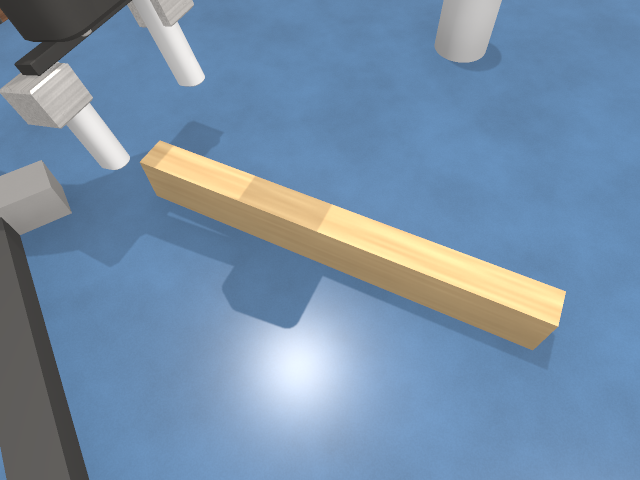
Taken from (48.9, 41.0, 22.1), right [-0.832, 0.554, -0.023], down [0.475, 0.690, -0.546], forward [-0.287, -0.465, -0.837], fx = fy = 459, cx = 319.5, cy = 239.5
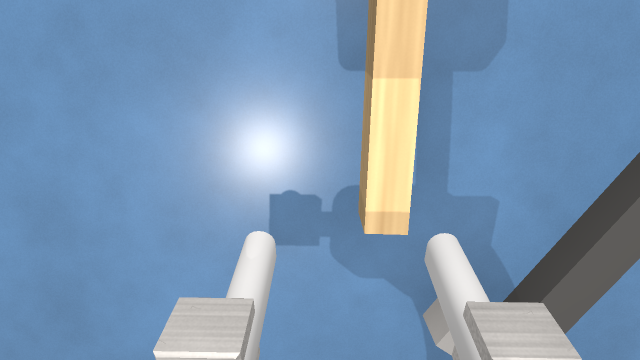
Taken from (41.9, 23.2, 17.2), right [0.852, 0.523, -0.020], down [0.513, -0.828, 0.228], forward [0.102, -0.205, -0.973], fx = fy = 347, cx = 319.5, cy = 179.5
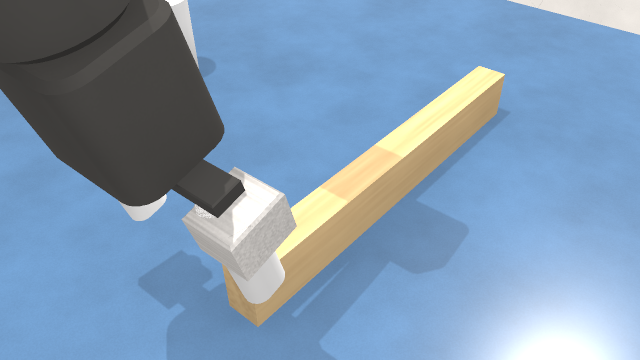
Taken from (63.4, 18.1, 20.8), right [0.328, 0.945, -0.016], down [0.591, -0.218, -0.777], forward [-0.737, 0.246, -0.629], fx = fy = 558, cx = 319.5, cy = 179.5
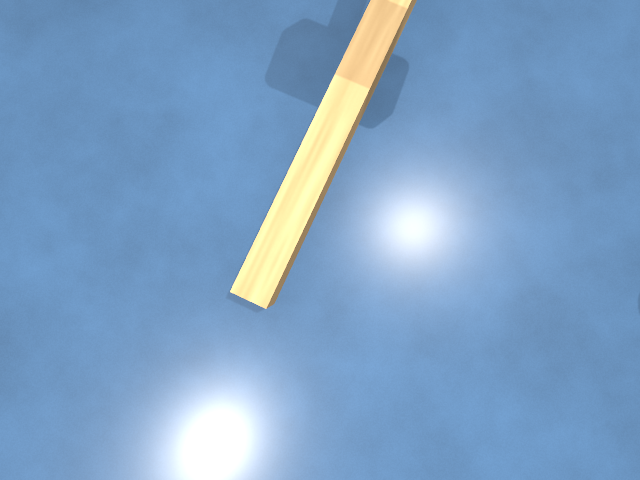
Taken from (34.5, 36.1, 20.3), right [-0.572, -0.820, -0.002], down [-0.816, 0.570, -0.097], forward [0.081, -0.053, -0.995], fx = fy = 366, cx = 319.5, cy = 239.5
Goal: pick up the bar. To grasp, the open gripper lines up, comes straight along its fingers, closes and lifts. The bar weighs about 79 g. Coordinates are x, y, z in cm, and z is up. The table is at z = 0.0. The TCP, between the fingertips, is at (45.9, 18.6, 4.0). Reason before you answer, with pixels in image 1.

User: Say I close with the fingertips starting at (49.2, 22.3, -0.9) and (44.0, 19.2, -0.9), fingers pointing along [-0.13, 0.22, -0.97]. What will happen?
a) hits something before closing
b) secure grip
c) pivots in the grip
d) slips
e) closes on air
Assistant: Open fingertips: (156, 237) and (210, 168)
Their height above the table: -0.9 cm
Way in: a finger hits the table at (128, 230).
Answer: a
